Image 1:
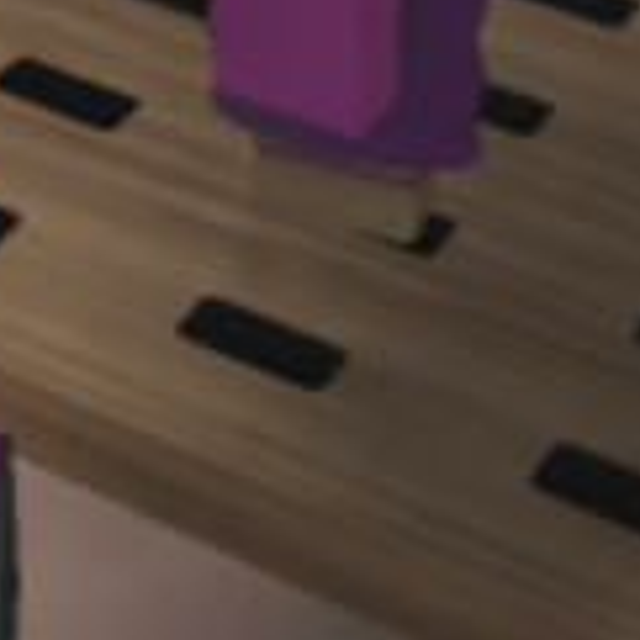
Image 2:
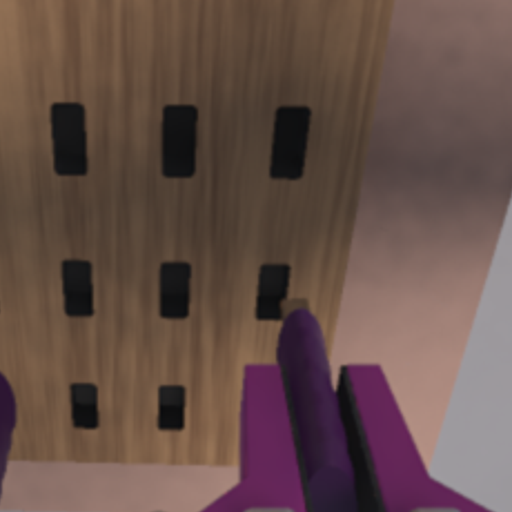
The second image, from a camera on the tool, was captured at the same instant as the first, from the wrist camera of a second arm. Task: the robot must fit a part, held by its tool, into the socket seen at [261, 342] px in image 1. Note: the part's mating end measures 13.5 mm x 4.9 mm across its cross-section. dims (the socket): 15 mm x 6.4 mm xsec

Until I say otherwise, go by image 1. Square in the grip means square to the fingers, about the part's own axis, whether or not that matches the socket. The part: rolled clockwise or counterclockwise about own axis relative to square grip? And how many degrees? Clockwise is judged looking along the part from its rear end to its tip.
counterclockwise, 8°
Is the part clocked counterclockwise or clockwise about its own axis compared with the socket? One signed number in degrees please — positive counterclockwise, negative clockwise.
8
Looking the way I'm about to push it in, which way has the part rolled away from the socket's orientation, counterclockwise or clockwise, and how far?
Counterclockwise, 8°.
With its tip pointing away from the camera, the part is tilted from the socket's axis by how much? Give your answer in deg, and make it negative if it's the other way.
0
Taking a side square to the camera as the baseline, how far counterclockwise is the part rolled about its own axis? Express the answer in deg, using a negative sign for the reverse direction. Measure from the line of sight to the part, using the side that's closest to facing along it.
-22
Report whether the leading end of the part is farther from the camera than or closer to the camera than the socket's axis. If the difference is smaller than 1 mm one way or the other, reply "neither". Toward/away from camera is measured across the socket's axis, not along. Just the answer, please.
closer
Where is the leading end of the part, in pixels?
[344, 206]
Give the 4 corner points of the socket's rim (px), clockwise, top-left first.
[207, 291], [354, 352], [317, 397], [168, 333]
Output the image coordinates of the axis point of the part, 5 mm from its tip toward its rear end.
[344, 158]
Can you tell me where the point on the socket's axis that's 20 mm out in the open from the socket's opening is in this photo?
[263, 166]
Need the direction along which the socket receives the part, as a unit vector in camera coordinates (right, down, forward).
[0.01, 0.76, 0.65]
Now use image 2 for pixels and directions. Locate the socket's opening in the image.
[272, 292]
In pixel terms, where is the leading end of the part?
[295, 325]
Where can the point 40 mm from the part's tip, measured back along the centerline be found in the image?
[328, 508]
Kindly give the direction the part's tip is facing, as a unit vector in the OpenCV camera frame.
[0.01, -0.63, 0.77]
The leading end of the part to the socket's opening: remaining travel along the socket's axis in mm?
21 mm
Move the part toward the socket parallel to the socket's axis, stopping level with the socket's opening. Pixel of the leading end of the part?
[284, 259]
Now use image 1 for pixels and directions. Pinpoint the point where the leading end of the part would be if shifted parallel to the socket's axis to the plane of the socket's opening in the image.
[337, 389]
